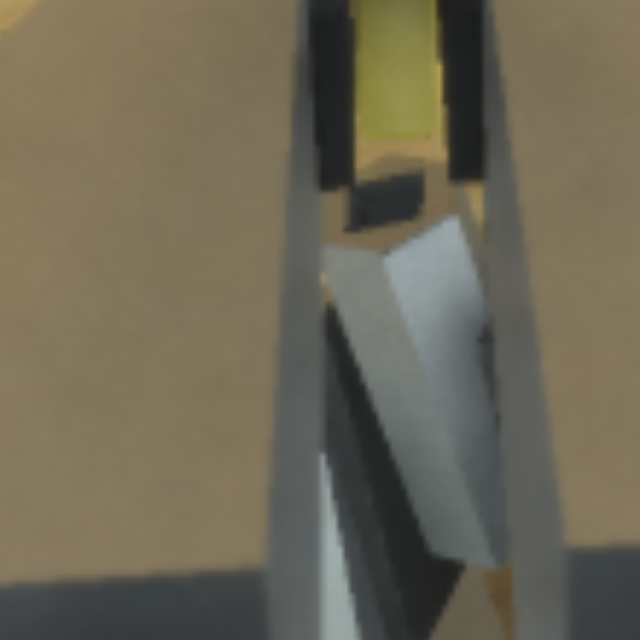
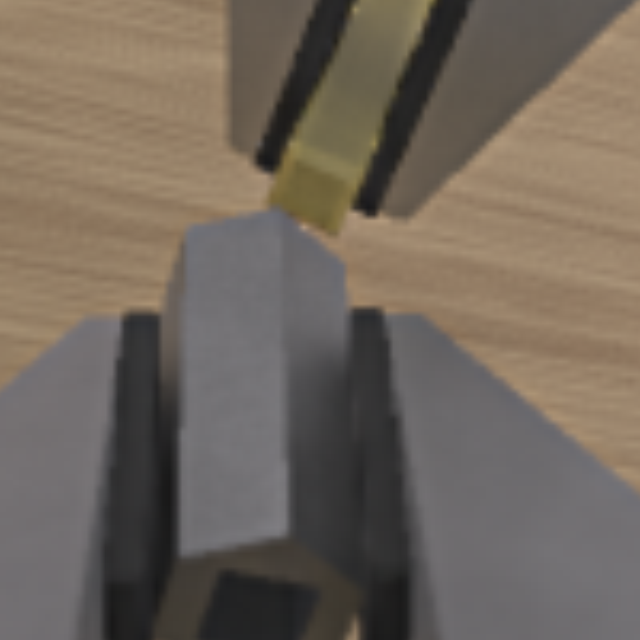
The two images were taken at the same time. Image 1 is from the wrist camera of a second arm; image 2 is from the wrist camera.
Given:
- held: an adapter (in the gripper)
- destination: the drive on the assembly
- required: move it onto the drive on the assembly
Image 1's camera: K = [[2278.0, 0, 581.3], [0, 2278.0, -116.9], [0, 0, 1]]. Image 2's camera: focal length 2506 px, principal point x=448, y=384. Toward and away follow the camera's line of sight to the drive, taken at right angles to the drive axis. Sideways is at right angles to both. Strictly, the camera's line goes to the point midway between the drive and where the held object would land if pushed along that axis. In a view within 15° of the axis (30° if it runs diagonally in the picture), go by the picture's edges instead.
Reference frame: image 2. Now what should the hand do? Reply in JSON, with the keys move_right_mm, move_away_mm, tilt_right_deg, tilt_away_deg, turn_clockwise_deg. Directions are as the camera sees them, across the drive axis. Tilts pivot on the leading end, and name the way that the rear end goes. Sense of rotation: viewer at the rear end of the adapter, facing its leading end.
{"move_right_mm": 1.4, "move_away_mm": -4.2, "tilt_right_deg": -14, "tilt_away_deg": -5, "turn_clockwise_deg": 4}
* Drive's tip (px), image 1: x=399, y=125
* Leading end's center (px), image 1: x=384, y=201
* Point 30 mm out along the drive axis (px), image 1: x=411, y=431
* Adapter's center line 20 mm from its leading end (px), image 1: x=447, y=376
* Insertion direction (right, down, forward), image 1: [0.00, -0.92, -0.40]
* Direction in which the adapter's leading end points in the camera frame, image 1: [-0.24, -0.84, -0.49]
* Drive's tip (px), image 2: x=312, y=193
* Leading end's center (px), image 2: x=253, y=280
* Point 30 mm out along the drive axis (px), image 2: x=236, y=368
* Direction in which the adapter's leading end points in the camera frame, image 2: [-0.07, -0.61, 0.79]
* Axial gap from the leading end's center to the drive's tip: 9 mm
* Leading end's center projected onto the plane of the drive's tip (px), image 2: x=276, y=229
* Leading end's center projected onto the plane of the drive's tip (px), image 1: x=380, y=102
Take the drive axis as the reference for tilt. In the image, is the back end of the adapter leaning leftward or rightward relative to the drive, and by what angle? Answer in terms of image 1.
Rightward, 14°
